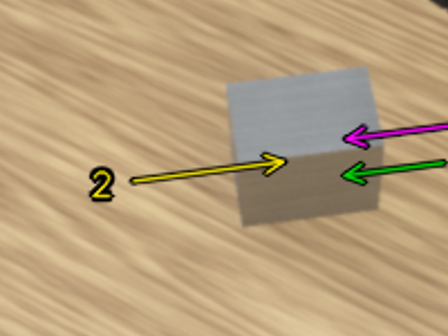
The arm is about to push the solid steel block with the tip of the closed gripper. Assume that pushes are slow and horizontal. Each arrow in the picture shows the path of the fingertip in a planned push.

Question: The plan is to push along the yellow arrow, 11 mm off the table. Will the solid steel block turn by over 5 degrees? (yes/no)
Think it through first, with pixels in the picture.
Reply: The push goes from (133, 181) to (283, 161).
In the picture, it goes mostly right.
The center of mass is at (303, 147). Projected to the push's height, it's at (303, 159).
The push's line passes through the center of mass.
Pushing right, through the center of mass, slides it with almost no turn.
Answer: no
